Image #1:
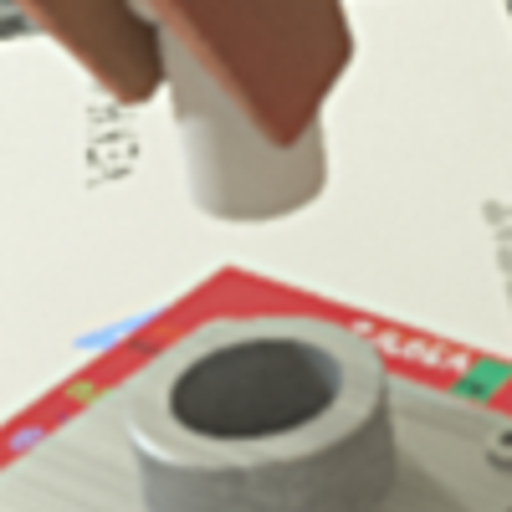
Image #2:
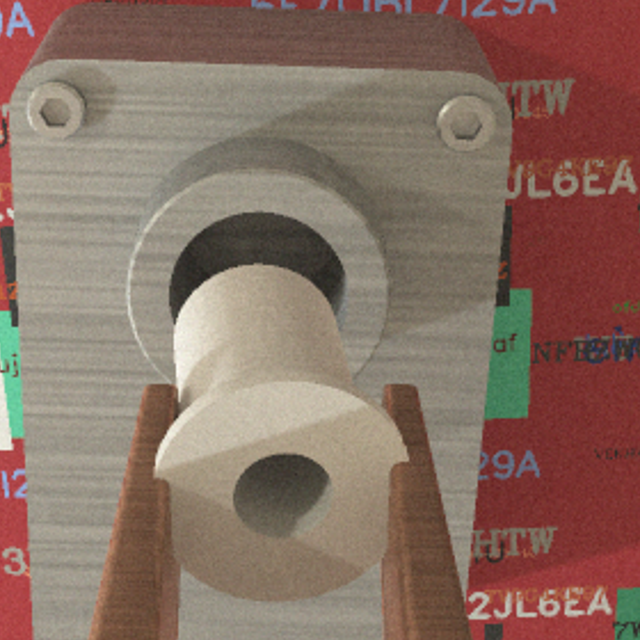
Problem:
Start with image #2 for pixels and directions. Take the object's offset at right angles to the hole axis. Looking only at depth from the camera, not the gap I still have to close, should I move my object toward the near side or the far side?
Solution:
Toward the far side.
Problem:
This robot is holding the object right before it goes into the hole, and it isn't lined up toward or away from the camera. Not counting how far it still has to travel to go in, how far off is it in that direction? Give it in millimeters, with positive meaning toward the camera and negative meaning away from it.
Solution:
+5.3 mm
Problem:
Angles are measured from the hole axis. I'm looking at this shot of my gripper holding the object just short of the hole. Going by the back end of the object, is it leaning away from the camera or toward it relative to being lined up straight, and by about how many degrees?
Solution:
Away from the camera, 4°
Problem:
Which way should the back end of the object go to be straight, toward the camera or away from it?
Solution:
Toward the camera, by 4°.
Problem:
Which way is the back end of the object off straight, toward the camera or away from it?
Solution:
Away from the camera, by 4°.
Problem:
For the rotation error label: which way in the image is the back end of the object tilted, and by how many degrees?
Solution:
Right, 5°
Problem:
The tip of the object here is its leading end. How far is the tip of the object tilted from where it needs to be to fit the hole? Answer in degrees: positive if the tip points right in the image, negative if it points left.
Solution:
-5°
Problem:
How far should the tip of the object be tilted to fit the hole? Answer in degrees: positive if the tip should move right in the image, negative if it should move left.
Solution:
+5°
